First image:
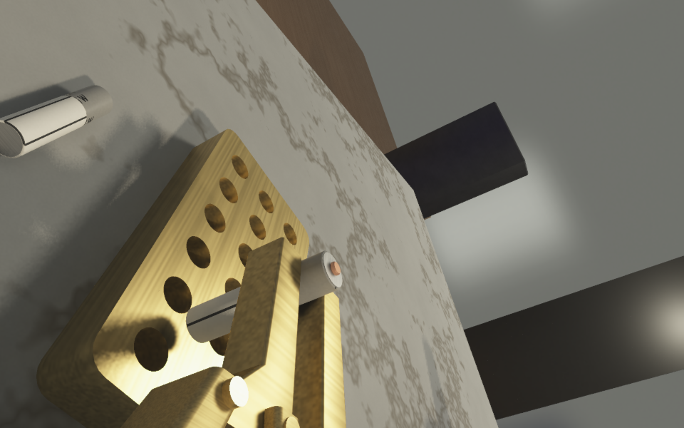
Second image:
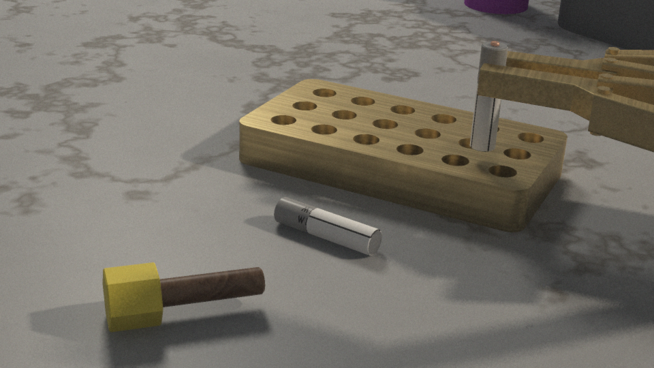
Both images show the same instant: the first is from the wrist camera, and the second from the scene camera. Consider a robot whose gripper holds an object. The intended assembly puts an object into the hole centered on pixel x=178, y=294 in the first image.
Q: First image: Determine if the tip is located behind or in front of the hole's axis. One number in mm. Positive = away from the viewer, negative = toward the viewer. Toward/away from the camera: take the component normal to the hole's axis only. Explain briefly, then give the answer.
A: The first image: tip at [198, 325], hole at [178, 294]
The second image: tip at [482, 147], hole at [455, 160]
Let g be the gap along the axis, d the offset away from the first image's camera, and s the offset downward in the first image
s ≈ 10.3 mm
In the first image it looks 1.6 mm out along the axis: 0.78 g + 0.62 d - 0.03 s = 1.6
In the second image it looks 10.4 mm across the axis (right is positive): -0.65 d + 0.76 s = 10.4
Solving: g = 5.6 mm, d = -4.0 mm
Final answer: -4.0
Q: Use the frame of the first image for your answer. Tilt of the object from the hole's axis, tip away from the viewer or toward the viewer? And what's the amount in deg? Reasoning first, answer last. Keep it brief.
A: If it were straight, the object would be seen about 52° from end-on
It's seen about 52° from end-on
Its rear end leans 52 - 52 = 0°
Final answer: 0°
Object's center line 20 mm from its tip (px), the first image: [255, 301]
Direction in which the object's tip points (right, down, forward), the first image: [-0.87, 0.39, 0.30]
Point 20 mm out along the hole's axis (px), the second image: [460, 115]
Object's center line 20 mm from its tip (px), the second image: [487, 102]
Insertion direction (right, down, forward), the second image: [-0.04, 0.90, 0.44]
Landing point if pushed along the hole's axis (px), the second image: [480, 159]
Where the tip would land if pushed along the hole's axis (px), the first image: [182, 331]
